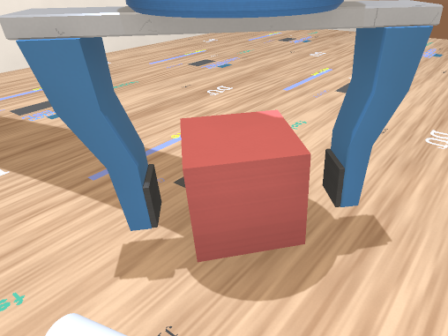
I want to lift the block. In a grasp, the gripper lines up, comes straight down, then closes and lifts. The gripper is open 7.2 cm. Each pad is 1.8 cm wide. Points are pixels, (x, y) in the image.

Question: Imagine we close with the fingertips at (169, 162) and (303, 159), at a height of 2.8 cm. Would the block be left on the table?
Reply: No
